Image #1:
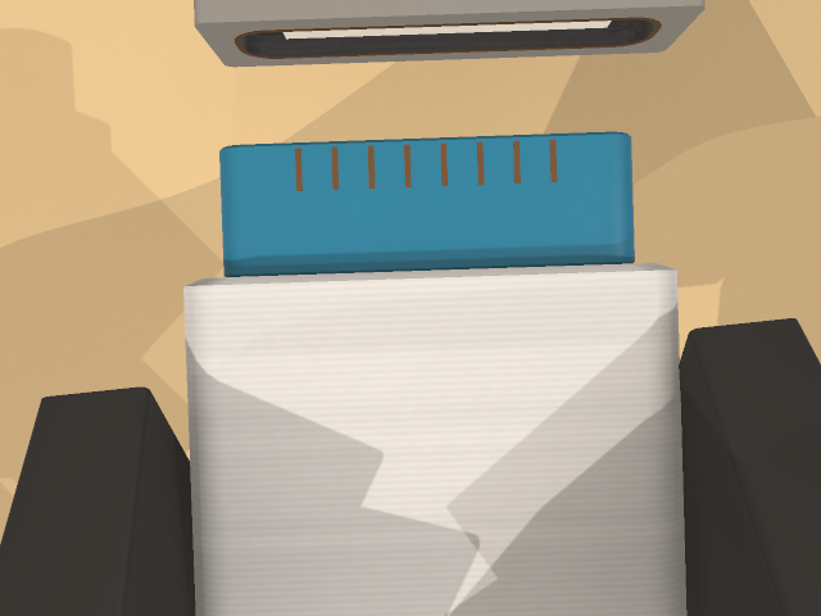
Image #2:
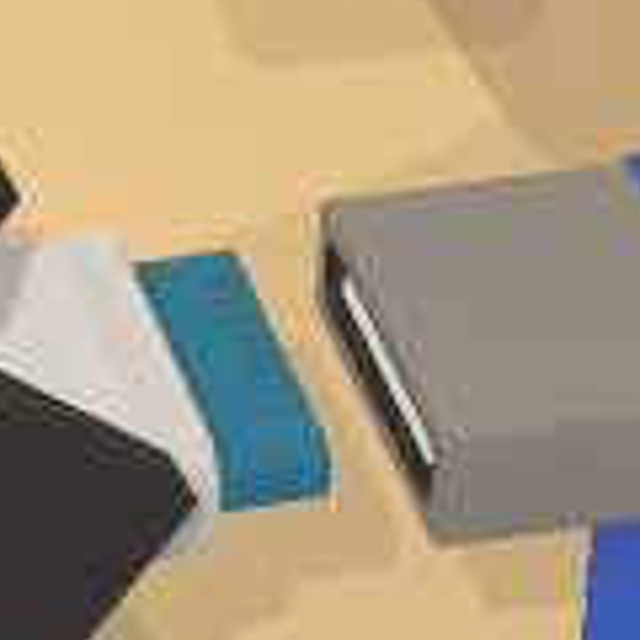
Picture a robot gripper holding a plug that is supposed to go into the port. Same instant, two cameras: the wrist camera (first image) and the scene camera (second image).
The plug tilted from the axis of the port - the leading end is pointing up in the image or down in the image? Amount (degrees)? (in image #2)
1° up
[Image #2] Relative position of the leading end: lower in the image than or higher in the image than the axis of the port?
higher
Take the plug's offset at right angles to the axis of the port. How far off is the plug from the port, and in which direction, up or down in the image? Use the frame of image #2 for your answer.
1.2 mm up
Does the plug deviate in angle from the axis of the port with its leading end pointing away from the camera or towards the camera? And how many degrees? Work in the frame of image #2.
1° towards
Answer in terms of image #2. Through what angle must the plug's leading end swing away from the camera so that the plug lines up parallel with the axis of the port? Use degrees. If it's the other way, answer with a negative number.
1
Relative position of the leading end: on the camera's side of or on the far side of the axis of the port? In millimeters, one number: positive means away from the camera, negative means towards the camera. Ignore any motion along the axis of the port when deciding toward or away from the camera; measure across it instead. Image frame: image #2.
1.8
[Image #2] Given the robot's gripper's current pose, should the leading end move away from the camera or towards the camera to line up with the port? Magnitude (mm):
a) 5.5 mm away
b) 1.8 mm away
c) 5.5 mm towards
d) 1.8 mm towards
d
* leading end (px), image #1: (424, 144)
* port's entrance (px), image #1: (446, 38)
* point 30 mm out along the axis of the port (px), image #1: (458, 389)
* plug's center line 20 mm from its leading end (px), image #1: (432, 377)
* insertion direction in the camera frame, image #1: [-0.03, -1.00, 0.01]
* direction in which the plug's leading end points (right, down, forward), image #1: [-0.03, -1.00, -0.02]
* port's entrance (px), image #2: (377, 371)
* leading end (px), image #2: (279, 370)
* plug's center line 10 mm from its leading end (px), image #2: (175, 386)
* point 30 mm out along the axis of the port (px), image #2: (66, 411)
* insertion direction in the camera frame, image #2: [0.97, -0.14, 0.19]
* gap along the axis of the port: 8.9 mm
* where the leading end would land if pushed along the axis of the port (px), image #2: (371, 358)
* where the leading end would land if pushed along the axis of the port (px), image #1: (421, 40)
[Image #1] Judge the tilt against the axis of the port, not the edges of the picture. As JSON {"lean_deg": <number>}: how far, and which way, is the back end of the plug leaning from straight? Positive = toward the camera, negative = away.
{"lean_deg": -2}
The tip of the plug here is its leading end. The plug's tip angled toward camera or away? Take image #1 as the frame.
toward
